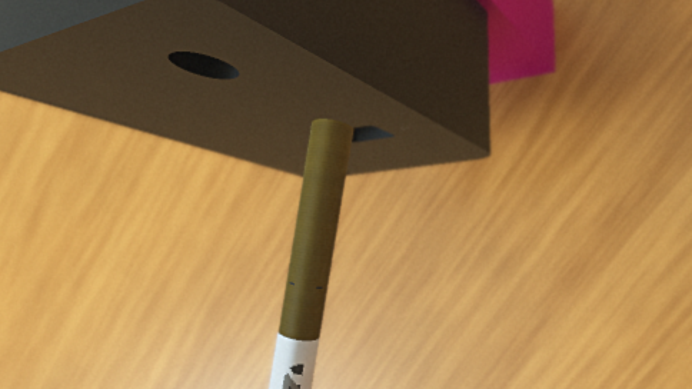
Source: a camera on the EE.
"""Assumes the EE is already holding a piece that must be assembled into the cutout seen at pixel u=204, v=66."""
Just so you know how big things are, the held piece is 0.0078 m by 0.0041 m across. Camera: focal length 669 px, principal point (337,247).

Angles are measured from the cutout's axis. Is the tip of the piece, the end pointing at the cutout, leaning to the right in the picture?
Yes
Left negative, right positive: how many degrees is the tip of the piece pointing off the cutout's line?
8°
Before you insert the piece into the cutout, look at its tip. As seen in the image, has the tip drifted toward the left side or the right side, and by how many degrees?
The right side, 8 degrees
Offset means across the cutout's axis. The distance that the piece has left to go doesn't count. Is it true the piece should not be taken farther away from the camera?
No
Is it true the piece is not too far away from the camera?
Yes
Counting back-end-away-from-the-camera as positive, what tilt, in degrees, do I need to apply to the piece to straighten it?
-7 degrees
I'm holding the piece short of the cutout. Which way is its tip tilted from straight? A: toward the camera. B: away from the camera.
A
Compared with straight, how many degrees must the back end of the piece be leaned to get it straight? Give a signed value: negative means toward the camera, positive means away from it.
-7°
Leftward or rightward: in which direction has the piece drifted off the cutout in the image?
Rightward
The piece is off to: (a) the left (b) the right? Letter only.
b
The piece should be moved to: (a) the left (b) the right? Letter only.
a
